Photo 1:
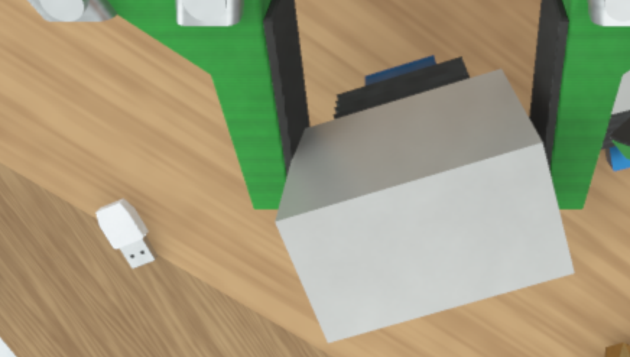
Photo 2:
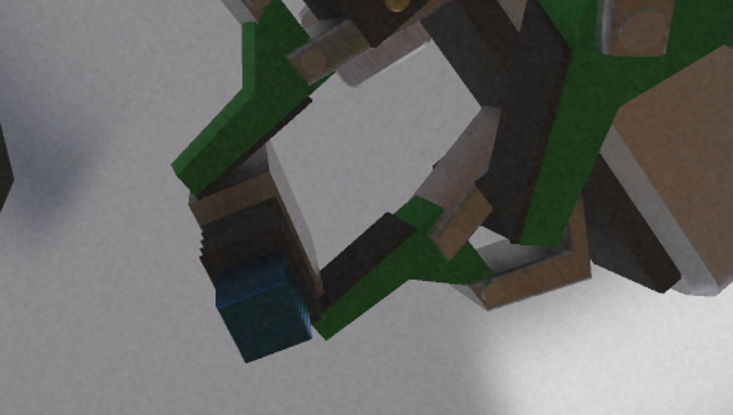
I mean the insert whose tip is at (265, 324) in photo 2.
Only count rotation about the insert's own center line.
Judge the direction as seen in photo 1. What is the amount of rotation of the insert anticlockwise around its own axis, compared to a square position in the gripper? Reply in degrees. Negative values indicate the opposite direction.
16
